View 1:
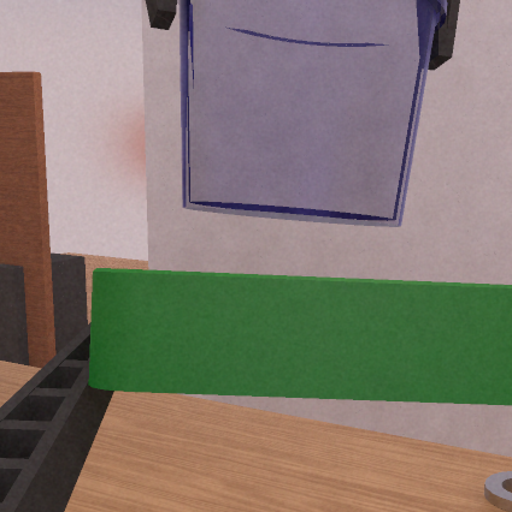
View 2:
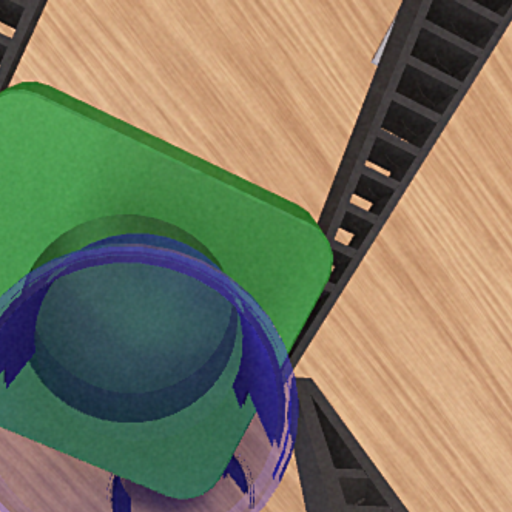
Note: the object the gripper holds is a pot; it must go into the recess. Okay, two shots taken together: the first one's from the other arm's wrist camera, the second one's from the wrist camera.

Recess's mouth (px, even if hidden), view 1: (303, 278)
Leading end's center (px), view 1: (293, 217)
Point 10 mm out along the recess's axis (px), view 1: (305, 220)
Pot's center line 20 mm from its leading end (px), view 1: (302, 98)
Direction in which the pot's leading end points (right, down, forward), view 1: [-0.08, 0.99, 0.07]
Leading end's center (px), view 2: (138, 342)
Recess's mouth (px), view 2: (128, 323)
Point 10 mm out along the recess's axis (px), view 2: (125, 341)
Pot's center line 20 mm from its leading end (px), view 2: (133, 378)
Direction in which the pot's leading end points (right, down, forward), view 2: [0.00, -0.31, 0.95]
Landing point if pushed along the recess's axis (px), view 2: (140, 323)
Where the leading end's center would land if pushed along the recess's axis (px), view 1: (290, 277)
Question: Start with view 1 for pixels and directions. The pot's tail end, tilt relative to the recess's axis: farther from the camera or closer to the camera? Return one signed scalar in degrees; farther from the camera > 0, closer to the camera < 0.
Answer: -3
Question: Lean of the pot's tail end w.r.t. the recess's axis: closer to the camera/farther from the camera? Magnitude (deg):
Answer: 3 degrees closer
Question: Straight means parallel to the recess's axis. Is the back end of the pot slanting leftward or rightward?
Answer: It slants rightward.
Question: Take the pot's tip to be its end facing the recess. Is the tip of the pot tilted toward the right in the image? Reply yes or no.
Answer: no
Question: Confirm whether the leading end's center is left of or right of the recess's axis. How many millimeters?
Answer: 2.1 mm left
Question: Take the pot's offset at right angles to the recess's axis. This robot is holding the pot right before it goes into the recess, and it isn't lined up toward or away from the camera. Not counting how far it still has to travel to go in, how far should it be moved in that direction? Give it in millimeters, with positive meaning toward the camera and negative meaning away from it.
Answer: -0.8 mm
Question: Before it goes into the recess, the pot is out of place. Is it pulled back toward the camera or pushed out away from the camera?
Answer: Pulled back
